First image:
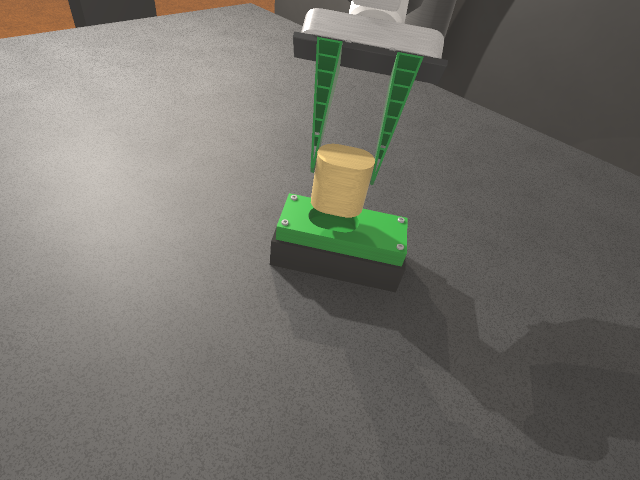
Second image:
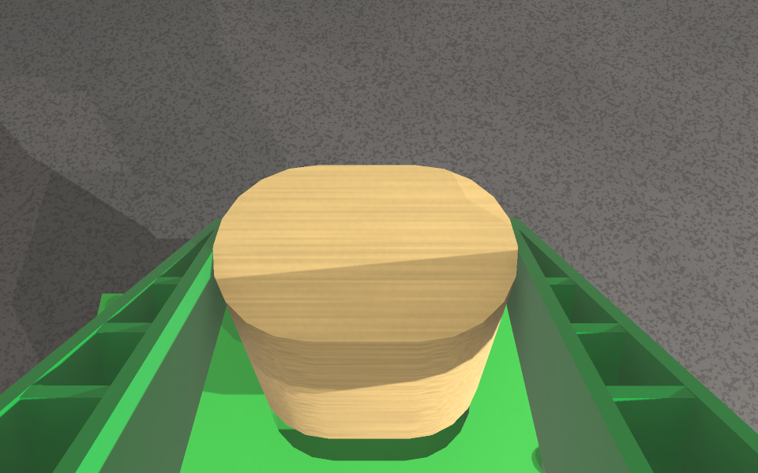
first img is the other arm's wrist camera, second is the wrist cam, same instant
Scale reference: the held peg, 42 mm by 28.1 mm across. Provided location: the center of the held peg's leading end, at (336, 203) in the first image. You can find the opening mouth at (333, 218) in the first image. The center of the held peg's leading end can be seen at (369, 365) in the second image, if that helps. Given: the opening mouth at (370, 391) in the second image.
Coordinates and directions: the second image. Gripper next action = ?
It's lined up and straight, so guide it straight in.
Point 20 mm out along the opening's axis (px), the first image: (337, 199)
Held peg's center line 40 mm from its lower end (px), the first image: (345, 161)
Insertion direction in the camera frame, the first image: [-0.11, 0.70, 0.70]
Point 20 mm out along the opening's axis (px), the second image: (368, 355)
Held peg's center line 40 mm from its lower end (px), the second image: (366, 263)
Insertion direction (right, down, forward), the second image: [0.00, 0.52, 0.85]
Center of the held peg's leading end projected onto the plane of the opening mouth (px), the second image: (370, 392)
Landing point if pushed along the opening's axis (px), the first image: (333, 218)

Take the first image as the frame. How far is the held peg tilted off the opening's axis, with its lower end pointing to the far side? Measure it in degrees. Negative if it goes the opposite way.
0
